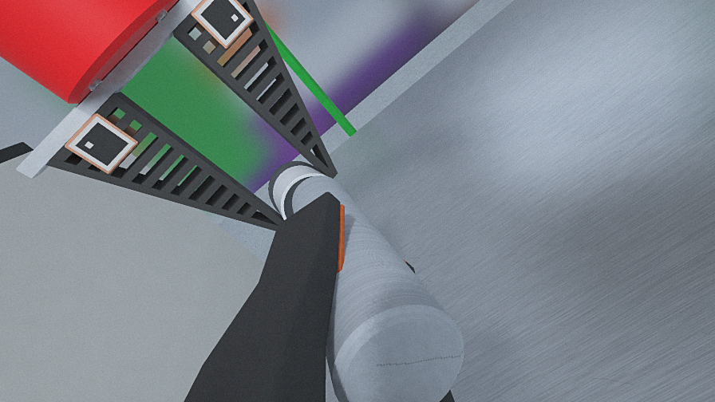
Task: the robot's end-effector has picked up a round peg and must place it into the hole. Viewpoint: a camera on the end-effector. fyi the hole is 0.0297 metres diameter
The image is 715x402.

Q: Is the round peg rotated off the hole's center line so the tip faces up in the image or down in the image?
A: up
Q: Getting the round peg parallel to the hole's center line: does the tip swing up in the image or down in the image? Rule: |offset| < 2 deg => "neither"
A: down
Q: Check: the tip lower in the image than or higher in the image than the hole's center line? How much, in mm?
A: 2.5 mm higher
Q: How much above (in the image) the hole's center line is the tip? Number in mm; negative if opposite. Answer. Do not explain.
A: +2.5
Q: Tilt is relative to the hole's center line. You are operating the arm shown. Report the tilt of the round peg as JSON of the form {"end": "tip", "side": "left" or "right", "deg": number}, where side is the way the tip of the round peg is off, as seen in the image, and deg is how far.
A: {"end": "tip", "side": "right", "deg": 5.4}
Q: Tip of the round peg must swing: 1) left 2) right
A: 1
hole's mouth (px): [313, 205]
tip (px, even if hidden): [319, 201]
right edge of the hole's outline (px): [341, 203]
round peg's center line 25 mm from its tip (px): [326, 217]
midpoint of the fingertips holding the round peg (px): [350, 248]
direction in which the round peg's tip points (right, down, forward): [-0.24, -0.28, 0.93]
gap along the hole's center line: 2.6 mm
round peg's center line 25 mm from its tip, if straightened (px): [332, 212]
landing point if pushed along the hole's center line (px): [317, 200]
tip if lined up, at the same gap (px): [314, 206]
